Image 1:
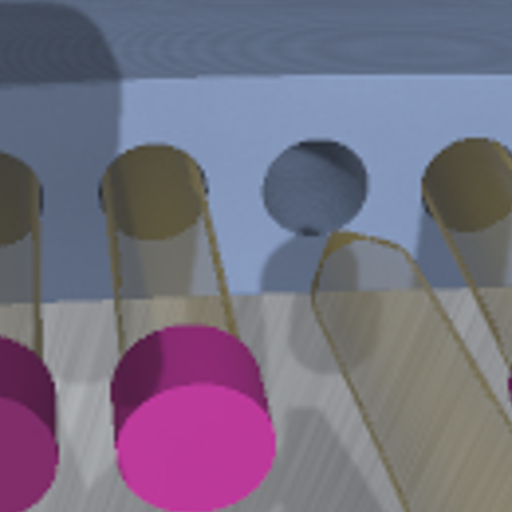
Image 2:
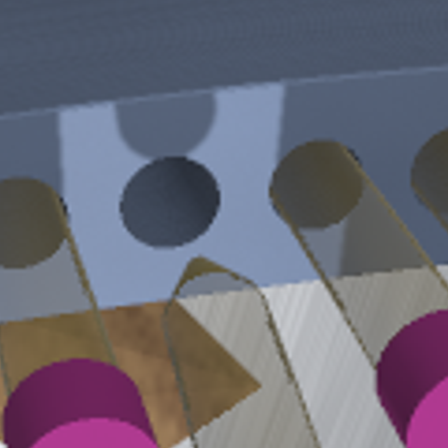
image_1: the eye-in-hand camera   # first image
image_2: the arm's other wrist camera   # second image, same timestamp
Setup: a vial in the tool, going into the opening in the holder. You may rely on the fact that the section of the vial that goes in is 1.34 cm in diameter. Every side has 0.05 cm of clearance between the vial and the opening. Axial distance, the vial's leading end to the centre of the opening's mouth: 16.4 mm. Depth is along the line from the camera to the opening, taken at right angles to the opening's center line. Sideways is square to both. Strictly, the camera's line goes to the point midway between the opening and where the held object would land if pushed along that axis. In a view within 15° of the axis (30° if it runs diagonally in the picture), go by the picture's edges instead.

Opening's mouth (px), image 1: (315, 188)
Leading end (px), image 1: (339, 241)
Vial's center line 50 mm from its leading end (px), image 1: (468, 486)
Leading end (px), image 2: (198, 267)
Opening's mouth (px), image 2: (170, 203)
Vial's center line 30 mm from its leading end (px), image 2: (243, 407)
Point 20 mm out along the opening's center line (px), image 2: (206, 275)
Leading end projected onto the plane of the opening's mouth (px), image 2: (170, 208)
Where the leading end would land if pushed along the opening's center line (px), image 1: (316, 182)
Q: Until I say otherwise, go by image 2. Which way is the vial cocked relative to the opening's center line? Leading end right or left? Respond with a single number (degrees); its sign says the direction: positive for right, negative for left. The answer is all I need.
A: 4
